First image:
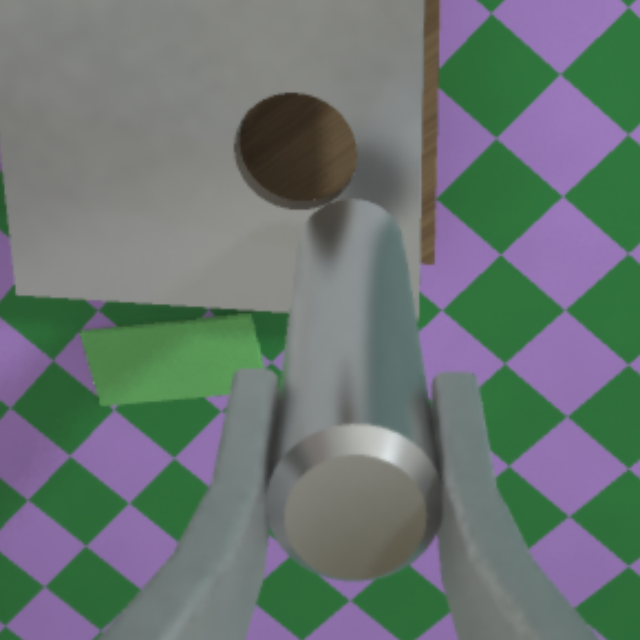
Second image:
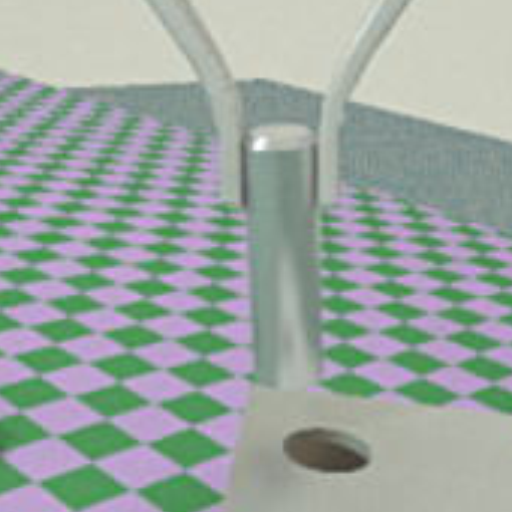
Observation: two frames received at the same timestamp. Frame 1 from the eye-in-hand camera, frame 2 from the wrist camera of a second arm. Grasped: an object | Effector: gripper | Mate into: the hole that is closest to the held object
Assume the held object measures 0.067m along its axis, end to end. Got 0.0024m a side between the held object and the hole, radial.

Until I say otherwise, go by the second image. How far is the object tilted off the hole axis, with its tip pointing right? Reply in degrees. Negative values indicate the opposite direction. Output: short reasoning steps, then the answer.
Tip at (288, 380)
50 mm back along its center line: (281, 198)
If it were straight, that would be at (309, 196)
The difference has a component of 26.8 px left
At about 4.07 px/mm, that's 26.8 / 4.07 = 6.6 mm
Its back end leans asin(6.6 / 50) = 8° that way, so its tip points right
Answer: 8
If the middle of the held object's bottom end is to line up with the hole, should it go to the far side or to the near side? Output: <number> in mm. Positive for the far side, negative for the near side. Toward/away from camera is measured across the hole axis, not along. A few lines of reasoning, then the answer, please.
The second image: tip at (288, 380), hole at (327, 449)
The first image: tip at (351, 244), hole at (295, 152)
Let g be the gap along the axis, d the offset away from the second image's camera, and s the offset to the right in the second image
s ≈ -12.2 mm
In the second image it looks 16.5 mm out along the axis: 0.88 g + 0.48 d + 0.01 s = 16.5
In the first image it looks 9.8 mm out along the axis: 0.41 g + 0.82 d + 0.39 s = 9.8
Solving: g = 12.7 mm, d = 11.4 mm
Answer: -11.4
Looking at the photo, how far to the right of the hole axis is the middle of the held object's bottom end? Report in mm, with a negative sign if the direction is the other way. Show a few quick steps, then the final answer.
Tip at (288, 380), hole at (327, 449)
Gap along the axis ≈ 12.8 mm
Pushed straight in, it lands at (283, 423)
Its miss has a component of 46.7 px left
Scale that way ≈ 3.83 px/mm
Offset = 46.7 / 3.83 = 12.2 mm
Answer: -12.2
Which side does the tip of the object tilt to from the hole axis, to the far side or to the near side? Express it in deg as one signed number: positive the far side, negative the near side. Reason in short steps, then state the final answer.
If it were straight, the object would be seen about 65° from end-on
It's seen about 62° from end-on
Its back end leans 65 - 62 = 3° to the near side, so its tip points to the far side
Answer: 3
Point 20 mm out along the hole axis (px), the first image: (272, 197)
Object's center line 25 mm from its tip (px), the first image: (352, 315)
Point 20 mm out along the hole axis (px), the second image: (336, 379)
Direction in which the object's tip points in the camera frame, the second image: [0.03, 0.92, 0.38]
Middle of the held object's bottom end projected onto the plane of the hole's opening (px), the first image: (359, 213)
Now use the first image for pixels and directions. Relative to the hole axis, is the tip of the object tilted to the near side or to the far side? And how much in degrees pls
6° to the far side
